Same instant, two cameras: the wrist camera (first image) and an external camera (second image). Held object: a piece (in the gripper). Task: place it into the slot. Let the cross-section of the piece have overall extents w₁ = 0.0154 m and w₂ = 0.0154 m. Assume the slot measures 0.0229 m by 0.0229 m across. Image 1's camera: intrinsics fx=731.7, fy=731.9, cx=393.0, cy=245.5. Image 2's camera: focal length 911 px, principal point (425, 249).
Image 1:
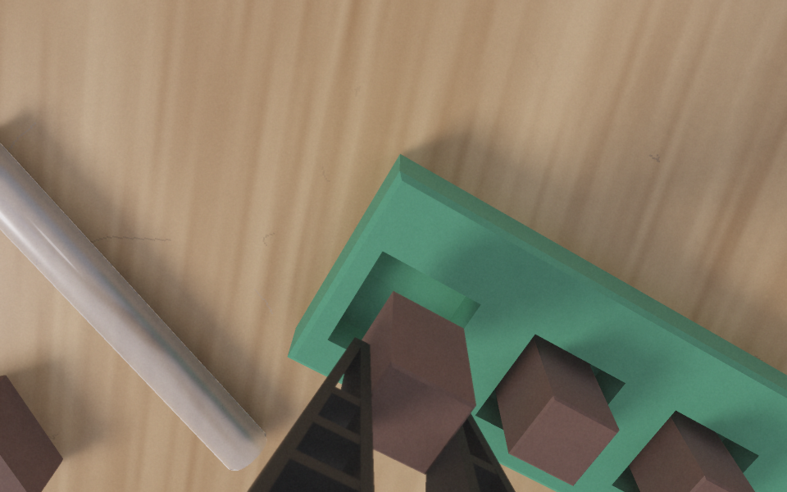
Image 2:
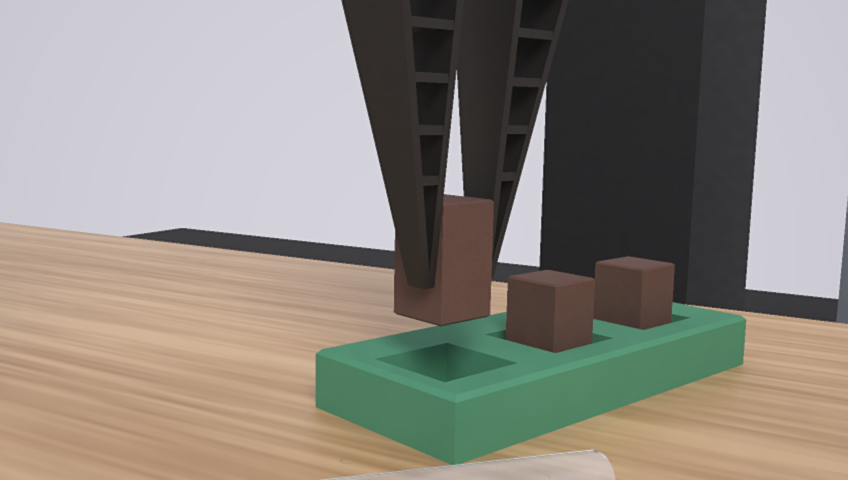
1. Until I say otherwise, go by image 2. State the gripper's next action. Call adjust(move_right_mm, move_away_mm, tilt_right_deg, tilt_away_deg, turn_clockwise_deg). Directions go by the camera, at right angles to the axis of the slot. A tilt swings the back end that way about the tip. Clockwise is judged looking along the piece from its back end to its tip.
adjust(1.2, -1.3, 0, 0, 0)
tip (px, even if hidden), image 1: (407, 339)
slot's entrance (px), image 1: (403, 322)
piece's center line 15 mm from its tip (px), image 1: (408, 382)
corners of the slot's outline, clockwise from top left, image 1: (382, 251), (480, 304), (422, 388), (327, 339)
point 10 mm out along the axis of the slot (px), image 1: (403, 346)
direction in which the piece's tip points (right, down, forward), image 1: [0.01, -0.36, 0.93]
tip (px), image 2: (441, 315)
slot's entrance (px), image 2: (446, 361)
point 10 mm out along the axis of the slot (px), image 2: (447, 317)
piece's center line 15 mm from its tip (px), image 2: (443, 250)
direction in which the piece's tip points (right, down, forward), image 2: [-0.02, 0.99, 0.15]
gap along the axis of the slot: 0.010 m
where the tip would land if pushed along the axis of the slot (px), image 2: (440, 359)
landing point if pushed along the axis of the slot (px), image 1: (407, 315)
